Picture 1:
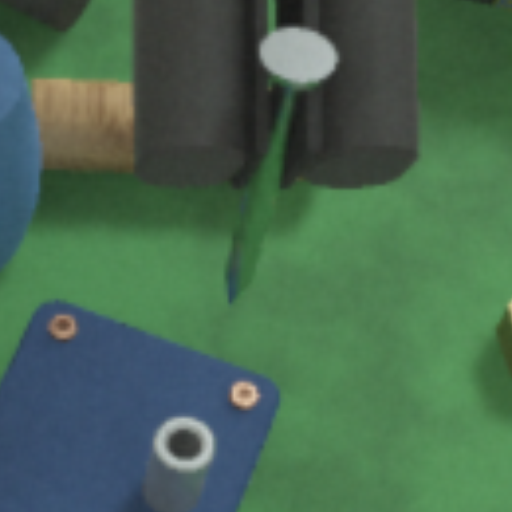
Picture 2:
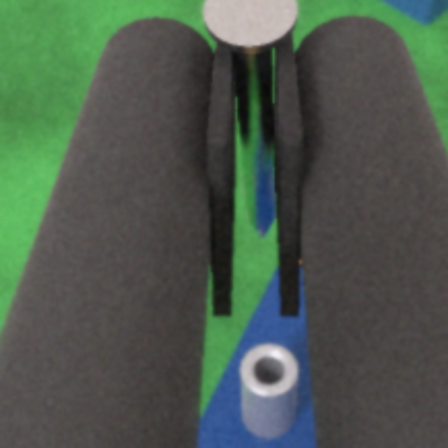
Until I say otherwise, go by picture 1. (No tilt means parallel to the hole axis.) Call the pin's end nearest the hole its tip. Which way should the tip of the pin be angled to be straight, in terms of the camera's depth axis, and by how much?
Away from the camera, 8°
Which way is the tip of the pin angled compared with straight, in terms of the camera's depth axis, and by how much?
Toward the camera, 8°
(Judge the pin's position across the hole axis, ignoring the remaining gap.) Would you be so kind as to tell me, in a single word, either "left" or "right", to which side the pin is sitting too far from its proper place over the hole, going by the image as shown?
right
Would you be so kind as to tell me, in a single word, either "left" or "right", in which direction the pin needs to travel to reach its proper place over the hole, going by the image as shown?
left
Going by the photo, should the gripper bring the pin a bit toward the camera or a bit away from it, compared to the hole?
A bit toward the camera, 1.4 mm.
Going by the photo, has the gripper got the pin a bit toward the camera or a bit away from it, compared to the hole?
A bit away from the camera, 1.4 mm.
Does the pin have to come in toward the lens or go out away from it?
in
